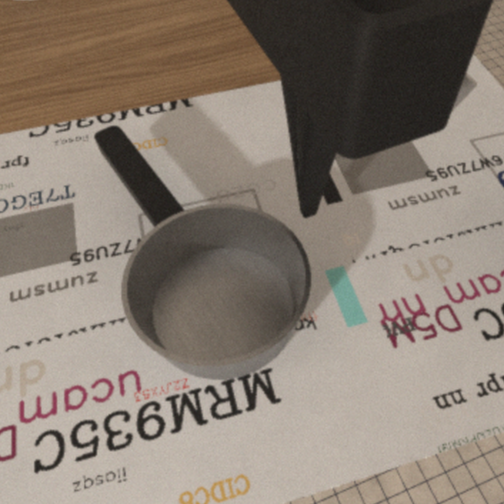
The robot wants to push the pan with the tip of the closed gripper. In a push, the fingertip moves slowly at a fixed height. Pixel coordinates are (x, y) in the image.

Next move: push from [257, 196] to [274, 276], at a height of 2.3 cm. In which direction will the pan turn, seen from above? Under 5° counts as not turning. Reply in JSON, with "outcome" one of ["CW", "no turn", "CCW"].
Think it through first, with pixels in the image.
In the image, it goes mostly down.
The center of mass is at [213, 286]. Projected to the push's height, it's at [212, 281].
The push's line passes right of the center of mass.
Pushing down, right of the center of mass, turns it clockwise.
Answer: {"outcome": "CW"}
